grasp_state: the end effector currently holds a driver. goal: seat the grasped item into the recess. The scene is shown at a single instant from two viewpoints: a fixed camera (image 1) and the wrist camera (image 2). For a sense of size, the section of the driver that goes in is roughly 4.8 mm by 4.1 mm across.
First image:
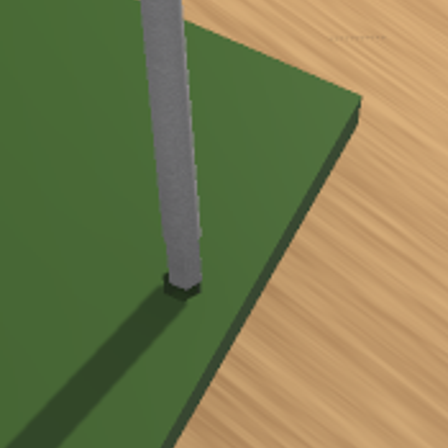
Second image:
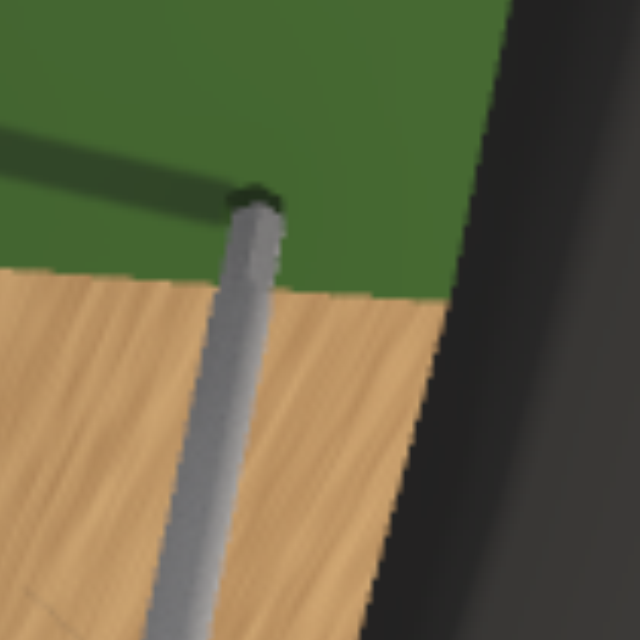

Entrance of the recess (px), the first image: x=182, y=283
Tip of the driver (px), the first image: x=185, y=274
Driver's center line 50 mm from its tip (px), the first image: x=165, y=53
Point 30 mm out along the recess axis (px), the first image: x=195, y=146
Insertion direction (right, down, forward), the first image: [-0.06, 0.67, 0.74]
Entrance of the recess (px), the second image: x=252, y=210
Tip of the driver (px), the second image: x=258, y=224
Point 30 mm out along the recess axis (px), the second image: x=234, y=487
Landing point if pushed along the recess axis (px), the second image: x=259, y=211
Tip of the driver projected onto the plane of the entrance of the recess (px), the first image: x=184, y=281

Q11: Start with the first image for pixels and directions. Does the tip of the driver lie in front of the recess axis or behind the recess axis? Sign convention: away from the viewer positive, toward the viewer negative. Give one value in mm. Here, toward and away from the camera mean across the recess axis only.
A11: 0.4

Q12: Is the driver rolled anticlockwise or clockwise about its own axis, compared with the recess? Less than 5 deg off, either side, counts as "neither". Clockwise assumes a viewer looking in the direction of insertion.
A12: neither

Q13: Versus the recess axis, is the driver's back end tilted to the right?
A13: No

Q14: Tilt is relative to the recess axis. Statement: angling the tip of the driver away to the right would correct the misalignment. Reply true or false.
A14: false

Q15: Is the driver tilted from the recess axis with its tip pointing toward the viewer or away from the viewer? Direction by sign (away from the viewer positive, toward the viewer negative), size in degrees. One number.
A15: 3
